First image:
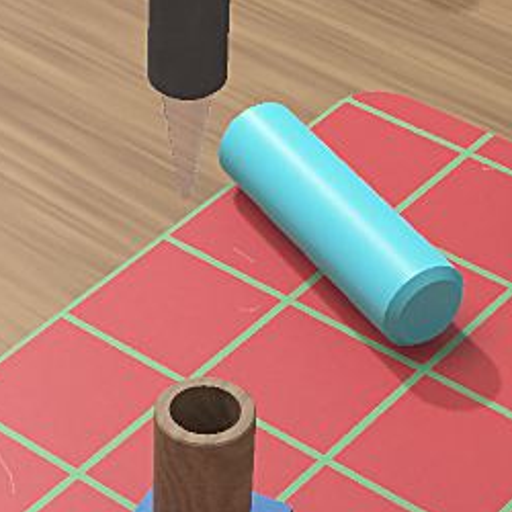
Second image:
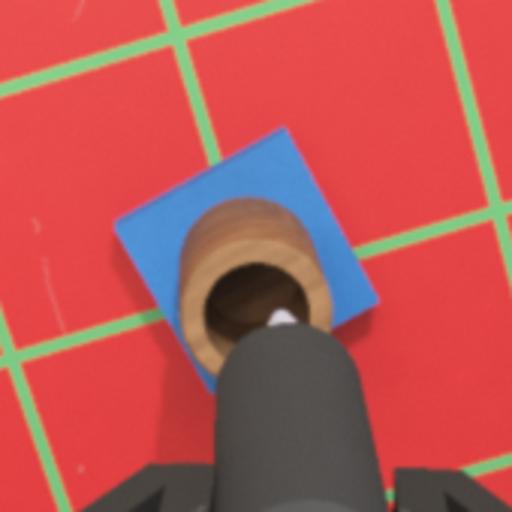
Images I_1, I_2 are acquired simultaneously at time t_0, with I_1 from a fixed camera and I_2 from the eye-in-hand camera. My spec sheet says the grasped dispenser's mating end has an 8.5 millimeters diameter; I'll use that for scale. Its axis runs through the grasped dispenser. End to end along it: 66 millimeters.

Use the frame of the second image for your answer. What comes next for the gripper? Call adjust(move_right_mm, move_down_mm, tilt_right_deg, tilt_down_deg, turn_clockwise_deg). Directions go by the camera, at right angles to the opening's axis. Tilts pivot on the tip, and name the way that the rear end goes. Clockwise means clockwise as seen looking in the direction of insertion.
adjust(-0.8, 8.3, 1, -2, 0)
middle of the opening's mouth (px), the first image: (205, 409)
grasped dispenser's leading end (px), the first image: (184, 196)
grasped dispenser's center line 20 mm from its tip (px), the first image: (187, 93)
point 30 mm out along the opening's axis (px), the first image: (210, 267)
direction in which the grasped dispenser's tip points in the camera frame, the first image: [0.03, 0.75, 0.66]
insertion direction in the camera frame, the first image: [0.03, 0.77, 0.63]
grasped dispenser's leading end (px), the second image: (281, 319)
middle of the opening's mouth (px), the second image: (256, 315)
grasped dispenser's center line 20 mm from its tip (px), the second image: (287, 382)
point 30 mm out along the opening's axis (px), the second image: (268, 386)
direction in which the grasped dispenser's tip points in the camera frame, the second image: [-0.03, -0.35, 0.93]
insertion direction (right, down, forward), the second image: [-0.06, -0.33, 0.94]
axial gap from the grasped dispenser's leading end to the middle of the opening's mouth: 38.0 mm
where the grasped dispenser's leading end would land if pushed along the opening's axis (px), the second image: (264, 239)
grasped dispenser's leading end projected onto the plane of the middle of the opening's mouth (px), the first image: (180, 379)
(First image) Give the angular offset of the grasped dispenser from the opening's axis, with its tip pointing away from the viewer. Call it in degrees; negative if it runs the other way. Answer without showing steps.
2
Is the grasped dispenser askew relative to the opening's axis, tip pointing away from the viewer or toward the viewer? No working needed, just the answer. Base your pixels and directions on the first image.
away
